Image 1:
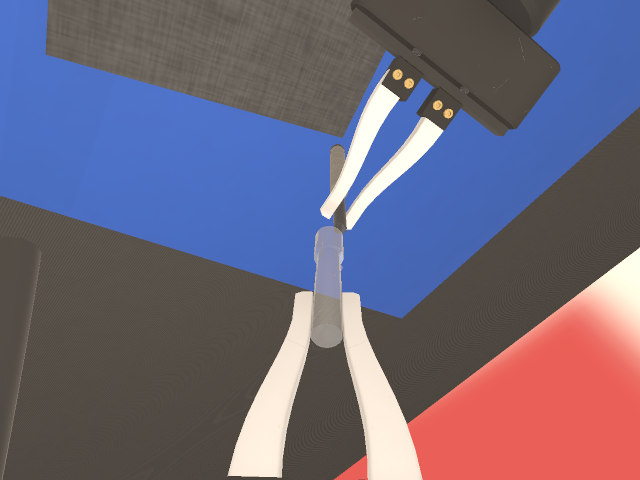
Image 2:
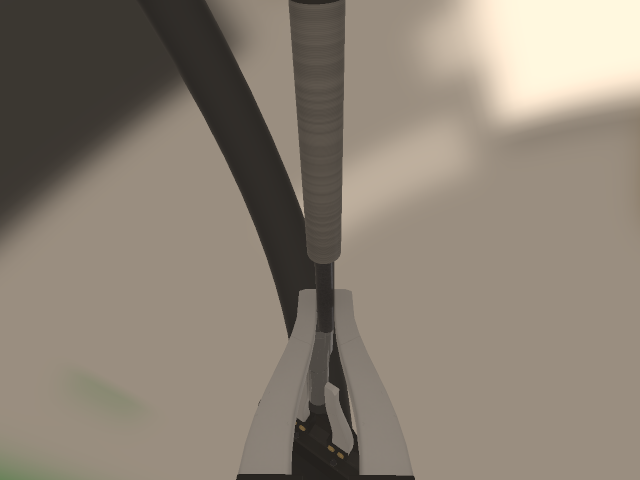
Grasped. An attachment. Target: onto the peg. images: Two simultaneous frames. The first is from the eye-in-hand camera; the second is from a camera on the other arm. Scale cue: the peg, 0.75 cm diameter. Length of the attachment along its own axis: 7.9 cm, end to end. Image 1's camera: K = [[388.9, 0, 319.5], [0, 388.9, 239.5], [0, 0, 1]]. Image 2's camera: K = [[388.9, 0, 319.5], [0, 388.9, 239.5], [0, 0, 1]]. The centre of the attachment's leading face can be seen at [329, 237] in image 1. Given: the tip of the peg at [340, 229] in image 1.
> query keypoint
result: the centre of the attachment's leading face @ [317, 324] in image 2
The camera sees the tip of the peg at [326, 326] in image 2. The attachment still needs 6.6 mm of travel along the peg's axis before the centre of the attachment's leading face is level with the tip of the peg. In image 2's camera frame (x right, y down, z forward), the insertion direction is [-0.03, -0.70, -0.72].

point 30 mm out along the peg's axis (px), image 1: [341, 258]
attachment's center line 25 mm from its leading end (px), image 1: [328, 261]
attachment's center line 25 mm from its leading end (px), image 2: [317, 351]
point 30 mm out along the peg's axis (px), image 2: [327, 357]
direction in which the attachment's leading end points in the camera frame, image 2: [0.00, -0.72, -0.70]
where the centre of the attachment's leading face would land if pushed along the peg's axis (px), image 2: [317, 317]
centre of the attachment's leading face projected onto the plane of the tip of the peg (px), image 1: [329, 231]
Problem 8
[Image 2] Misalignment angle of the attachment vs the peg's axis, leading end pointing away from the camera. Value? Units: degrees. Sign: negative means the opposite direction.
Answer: +1
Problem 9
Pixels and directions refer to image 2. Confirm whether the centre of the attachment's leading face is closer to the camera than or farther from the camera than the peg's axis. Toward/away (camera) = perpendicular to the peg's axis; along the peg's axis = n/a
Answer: farther
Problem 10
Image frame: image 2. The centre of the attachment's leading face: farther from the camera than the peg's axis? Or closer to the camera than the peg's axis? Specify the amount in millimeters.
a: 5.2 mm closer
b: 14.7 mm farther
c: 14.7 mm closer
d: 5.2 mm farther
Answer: d
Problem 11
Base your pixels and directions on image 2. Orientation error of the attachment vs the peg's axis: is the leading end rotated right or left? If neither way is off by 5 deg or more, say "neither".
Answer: neither
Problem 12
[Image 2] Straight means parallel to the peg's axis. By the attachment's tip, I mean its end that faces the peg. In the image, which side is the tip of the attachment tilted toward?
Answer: Right
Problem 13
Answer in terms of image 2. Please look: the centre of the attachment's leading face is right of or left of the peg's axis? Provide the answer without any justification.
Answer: left
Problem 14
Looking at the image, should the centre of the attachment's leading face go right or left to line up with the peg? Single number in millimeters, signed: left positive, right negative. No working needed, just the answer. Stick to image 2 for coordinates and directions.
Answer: -4.0
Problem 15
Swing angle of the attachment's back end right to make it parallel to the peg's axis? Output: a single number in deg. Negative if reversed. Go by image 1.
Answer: 0
